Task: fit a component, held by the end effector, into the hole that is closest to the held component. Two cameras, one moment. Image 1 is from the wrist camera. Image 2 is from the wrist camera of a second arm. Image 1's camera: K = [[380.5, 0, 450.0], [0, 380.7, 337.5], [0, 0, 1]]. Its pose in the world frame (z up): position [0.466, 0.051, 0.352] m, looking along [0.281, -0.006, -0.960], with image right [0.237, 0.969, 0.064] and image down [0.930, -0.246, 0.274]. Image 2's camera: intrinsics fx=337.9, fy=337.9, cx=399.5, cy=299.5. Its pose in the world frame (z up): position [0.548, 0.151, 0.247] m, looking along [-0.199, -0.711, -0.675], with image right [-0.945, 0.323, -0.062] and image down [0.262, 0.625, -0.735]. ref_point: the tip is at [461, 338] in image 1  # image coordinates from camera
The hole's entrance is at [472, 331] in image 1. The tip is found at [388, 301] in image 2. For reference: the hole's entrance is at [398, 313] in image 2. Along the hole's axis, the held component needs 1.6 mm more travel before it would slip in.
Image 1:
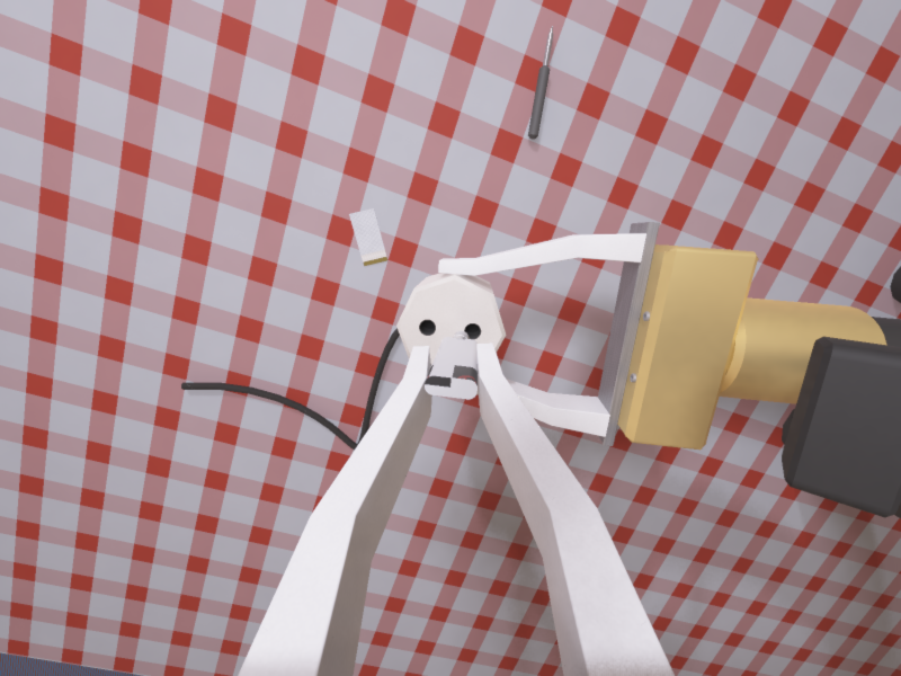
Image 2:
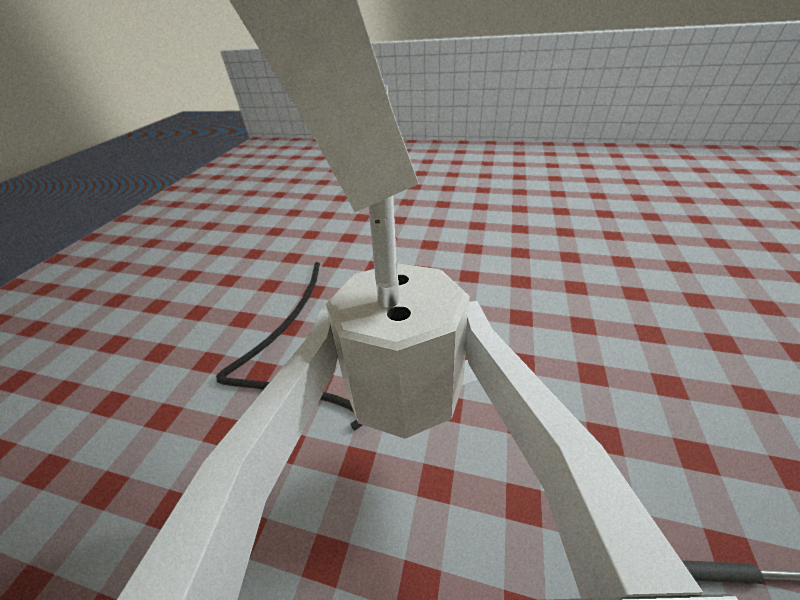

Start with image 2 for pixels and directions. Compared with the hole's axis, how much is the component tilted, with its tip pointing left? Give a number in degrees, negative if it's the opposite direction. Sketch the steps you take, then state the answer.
Tip at [388, 301]
30 mm back along its center line: [383, 230]
If it were straight, that would be at [381, 231]
The difference has a component of 2.0 px right
At about 2.9 px/mm, that's 2.0 / 2.9 = 0.7 mm
Its back end leans asin(0.7 / 30) = 1° that way, so its tip points left
=> 1

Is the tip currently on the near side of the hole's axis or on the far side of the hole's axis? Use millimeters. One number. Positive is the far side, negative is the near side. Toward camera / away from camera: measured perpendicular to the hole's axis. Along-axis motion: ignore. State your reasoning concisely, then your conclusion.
Image 2: tip at [388, 301], hole at [398, 313]
Image 1: tip at [461, 338], hole at [472, 331]
Let g be the gap along the axis, d the offset away from image 2's camera, and s the offset to the right in image 2
s ≈ -3.7 mm
In image 2 it looks 5.0 mm out along the axis: 0.79 g + 0.61 d + 0.01 s = 5.0
In image 1 it looks -6.1 mm across the axis (right is positive): -1.0 d + 0.01 s = -6.1
Solving: g = 1.7 mm, d = 6.1 mm
=> 6.1

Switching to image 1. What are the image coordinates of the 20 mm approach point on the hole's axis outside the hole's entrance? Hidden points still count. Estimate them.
[472, 341]

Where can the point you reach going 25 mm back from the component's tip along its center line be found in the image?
[458, 351]

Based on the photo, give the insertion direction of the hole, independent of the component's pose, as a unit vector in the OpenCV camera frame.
[0.06, -0.26, 0.96]

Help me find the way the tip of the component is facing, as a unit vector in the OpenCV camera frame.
[0.08, -0.24, 0.97]

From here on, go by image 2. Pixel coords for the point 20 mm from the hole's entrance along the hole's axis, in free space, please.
[395, 268]

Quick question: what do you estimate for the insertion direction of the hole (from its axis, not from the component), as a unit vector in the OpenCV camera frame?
[0.06, 0.81, 0.58]

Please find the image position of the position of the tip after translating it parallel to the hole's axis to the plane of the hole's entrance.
[388, 305]

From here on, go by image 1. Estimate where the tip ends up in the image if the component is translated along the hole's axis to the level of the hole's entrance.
[461, 337]

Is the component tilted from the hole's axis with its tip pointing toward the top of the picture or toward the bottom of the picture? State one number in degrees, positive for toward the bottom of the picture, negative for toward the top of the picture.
1
